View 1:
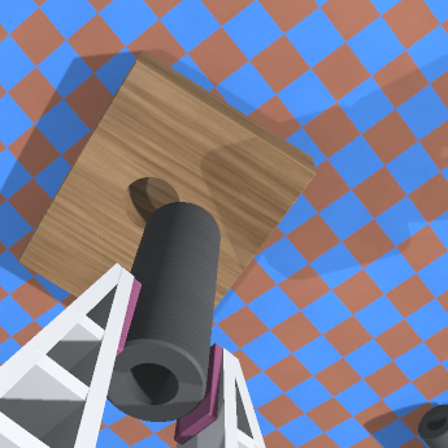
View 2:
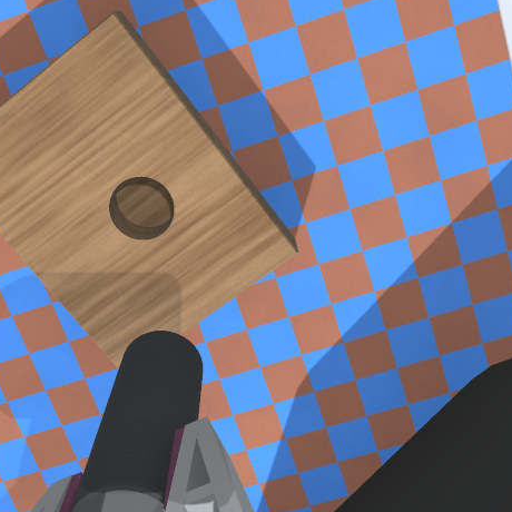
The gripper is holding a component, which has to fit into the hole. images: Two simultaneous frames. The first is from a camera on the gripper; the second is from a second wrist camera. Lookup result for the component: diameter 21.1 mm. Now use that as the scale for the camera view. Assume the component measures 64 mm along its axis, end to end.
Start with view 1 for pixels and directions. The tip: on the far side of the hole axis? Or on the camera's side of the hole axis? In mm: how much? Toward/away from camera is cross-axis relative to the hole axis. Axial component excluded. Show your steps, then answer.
View 1: tip at [182, 236], hole at [151, 204]
View 2: tip at [162, 368], hole at [141, 208]
Let g be the gap along the axis, d the offset away from view 1's camera, and s the offset to the right in view 1
s ≈ 12.2 mm
In view 1 it looks 5.8 mm out along the axis: 0.43 g + 0.9 d - 0.05 s = 5.8
In view 2 it looks 22.9 mm across the axis (right is positive): -0.99 d - 0.15 s = 22.9
Solving: g = 67.2 mm, d = -25.0 mm
Answer: camera's side, 25.0 mm
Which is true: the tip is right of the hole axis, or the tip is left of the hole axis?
right
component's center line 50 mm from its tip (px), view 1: [160, 342]
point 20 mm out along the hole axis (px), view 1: [143, 227]
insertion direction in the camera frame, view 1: [0.02, -0.29, 0.96]
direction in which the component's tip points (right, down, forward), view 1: [0.02, -0.29, 0.96]
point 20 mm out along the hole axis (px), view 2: [133, 225]
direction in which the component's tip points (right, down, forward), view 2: [0.02, -0.30, 0.95]
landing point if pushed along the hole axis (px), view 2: [181, 278]
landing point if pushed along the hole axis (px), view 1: [200, 153]
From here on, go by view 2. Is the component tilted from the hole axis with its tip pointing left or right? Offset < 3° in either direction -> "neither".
neither
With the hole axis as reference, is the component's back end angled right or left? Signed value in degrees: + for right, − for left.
0
